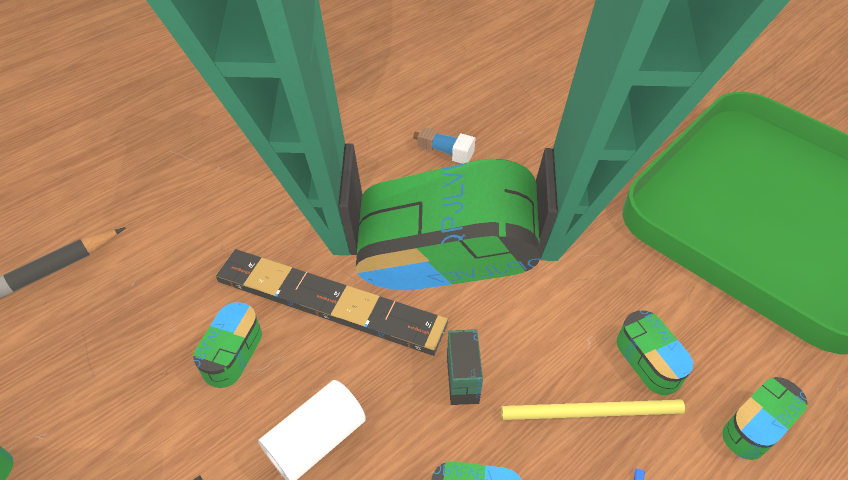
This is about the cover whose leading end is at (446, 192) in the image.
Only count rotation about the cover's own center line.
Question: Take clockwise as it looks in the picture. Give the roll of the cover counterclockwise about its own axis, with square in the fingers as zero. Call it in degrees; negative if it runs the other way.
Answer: 24.9
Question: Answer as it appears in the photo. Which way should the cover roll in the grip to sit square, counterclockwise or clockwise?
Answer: Clockwise
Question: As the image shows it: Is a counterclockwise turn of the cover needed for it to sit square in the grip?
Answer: No
